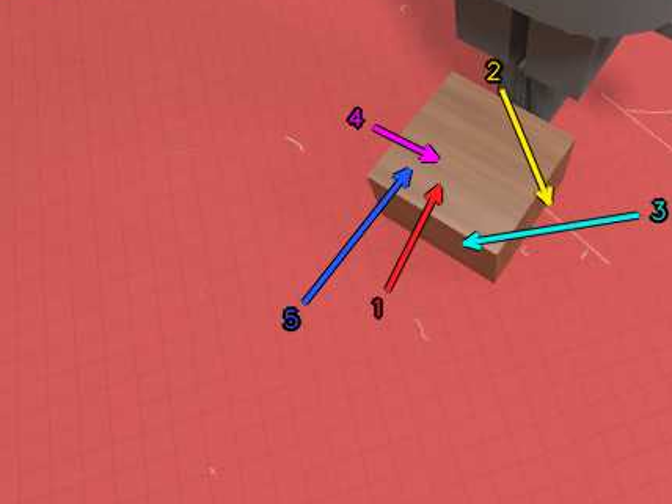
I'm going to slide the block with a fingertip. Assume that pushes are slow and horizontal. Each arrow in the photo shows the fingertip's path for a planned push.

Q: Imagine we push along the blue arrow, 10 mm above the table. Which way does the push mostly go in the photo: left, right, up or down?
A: up

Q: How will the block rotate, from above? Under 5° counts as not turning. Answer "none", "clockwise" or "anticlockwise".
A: clockwise
